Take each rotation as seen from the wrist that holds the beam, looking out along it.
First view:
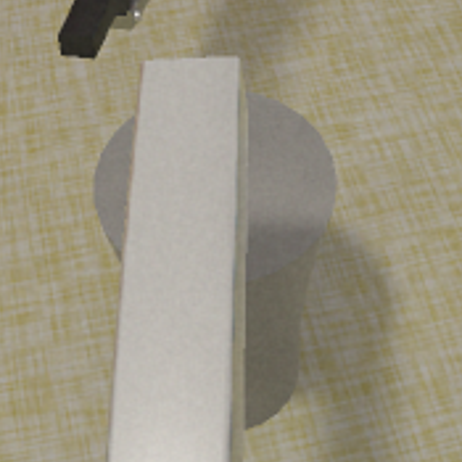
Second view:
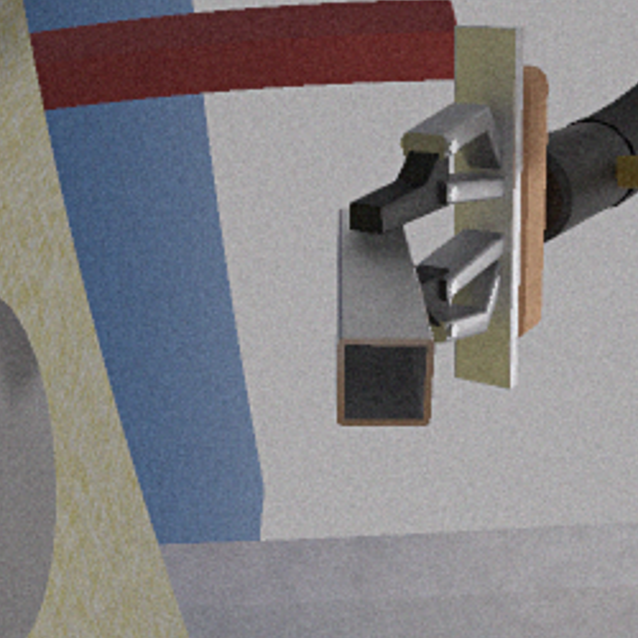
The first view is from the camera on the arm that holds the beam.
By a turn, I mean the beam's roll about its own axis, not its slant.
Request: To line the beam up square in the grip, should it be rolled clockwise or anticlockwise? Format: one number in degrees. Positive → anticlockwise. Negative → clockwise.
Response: -4
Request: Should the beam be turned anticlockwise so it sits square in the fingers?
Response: No
